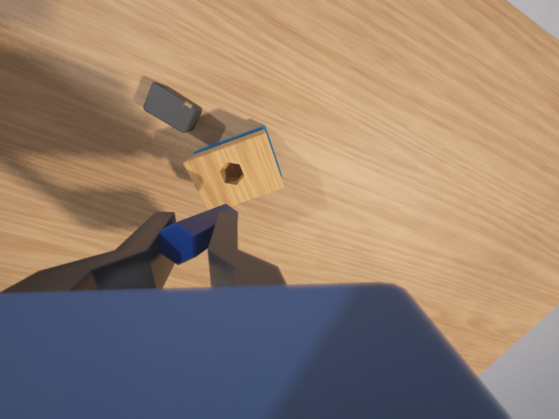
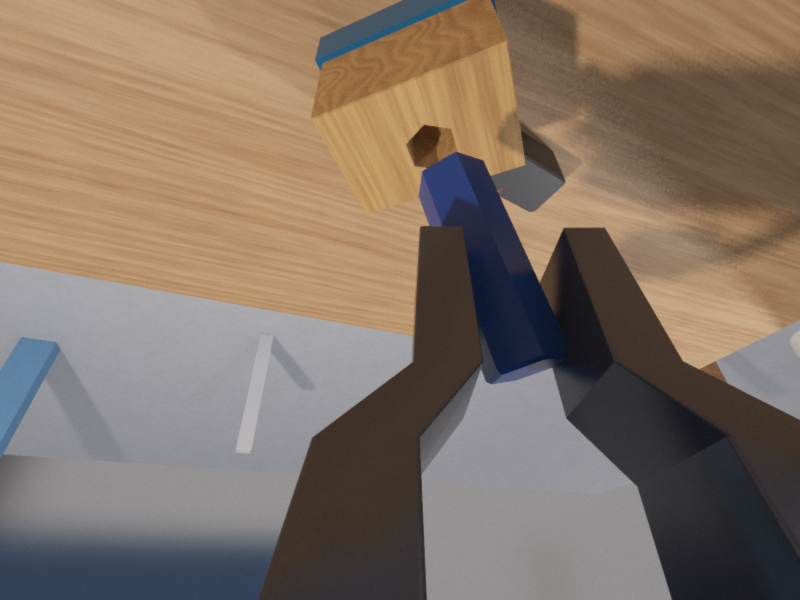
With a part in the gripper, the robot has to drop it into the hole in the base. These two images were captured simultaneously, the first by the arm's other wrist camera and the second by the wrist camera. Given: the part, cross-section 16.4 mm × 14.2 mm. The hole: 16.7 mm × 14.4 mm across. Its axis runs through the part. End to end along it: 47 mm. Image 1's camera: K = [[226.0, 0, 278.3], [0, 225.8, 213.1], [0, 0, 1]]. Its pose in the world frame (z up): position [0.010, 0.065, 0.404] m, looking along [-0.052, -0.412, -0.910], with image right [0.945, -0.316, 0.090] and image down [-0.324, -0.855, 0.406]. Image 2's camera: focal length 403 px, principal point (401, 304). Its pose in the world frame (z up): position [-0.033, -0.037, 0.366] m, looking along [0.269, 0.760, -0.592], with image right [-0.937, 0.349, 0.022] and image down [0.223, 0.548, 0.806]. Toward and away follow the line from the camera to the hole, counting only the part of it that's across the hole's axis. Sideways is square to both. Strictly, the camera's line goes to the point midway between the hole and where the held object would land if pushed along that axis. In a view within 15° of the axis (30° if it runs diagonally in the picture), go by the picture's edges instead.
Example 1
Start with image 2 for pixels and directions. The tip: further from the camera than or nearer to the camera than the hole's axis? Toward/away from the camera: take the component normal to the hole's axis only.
nearer
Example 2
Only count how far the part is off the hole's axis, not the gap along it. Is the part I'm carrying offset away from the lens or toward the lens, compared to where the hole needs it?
It's offset toward the lens.
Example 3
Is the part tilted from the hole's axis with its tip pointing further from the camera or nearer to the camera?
nearer
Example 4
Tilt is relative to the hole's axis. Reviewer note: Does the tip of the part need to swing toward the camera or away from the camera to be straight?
The tip needs to swing 15° away from the camera.
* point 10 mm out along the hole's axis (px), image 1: (230, 177)
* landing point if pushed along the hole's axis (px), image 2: (437, 97)
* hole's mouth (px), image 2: (432, 148)
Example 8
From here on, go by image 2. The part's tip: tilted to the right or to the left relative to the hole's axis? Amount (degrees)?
12° left
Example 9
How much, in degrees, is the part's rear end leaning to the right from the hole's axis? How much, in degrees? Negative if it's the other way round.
12
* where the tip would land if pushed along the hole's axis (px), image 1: (232, 196)
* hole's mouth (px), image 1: (232, 173)
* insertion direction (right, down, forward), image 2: [-0.02, -0.81, 0.59]
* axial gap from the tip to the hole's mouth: 36.0 mm
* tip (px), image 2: (448, 176)
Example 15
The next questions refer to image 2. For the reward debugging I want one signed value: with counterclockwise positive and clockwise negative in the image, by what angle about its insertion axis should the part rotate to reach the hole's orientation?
22°
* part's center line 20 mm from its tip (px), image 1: (210, 226)
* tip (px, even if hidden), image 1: (226, 217)
